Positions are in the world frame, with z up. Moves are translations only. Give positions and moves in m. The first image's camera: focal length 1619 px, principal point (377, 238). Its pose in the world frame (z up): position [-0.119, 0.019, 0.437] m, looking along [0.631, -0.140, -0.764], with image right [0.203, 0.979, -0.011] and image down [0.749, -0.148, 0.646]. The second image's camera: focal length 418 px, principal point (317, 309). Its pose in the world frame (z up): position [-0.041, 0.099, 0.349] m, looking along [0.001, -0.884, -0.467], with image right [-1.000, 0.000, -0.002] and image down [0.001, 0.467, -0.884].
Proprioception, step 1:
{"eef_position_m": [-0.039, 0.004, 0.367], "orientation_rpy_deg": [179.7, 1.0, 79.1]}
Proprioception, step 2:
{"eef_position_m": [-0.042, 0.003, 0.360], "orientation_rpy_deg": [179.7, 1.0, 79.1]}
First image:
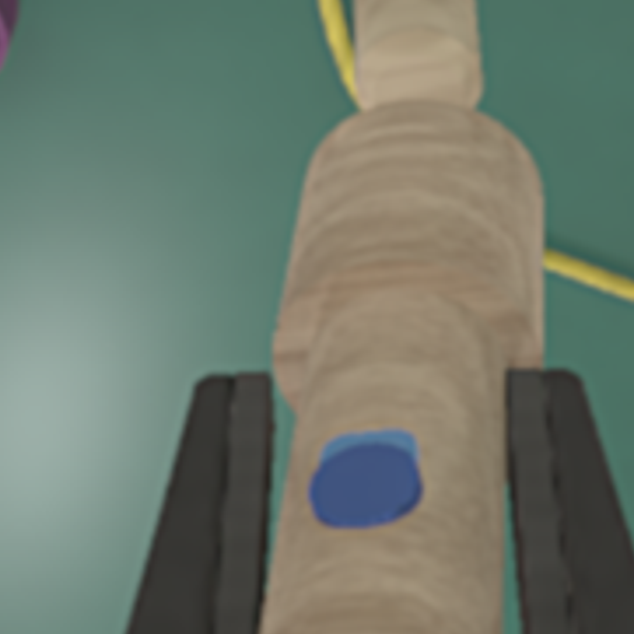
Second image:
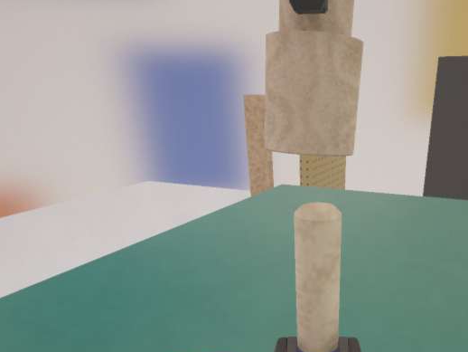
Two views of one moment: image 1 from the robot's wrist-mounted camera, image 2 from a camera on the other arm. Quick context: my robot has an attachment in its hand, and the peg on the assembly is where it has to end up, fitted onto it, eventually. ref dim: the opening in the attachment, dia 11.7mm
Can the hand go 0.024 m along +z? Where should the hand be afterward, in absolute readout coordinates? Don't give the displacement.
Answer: [-0.042, 0.003, 0.384]
